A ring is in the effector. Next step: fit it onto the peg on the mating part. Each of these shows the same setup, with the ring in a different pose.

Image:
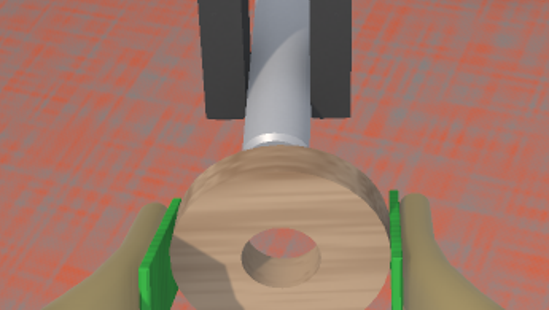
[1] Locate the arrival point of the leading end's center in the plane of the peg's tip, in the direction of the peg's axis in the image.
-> (288, 156)

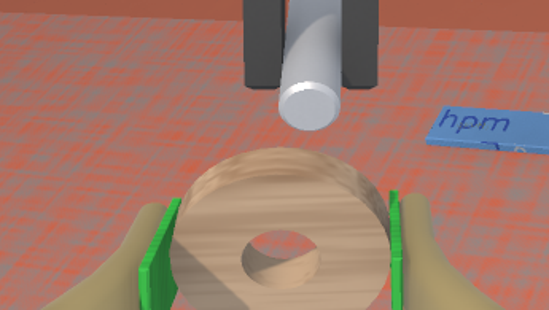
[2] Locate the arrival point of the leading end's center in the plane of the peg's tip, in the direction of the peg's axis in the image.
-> (294, 114)

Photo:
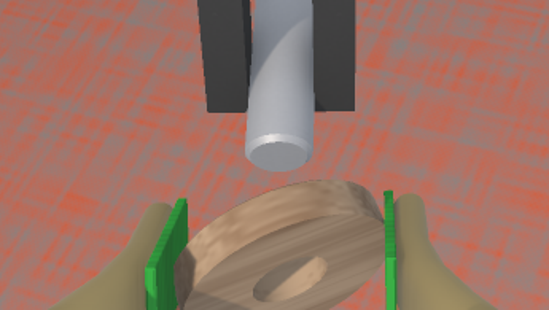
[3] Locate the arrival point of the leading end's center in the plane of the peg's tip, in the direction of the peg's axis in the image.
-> (280, 166)
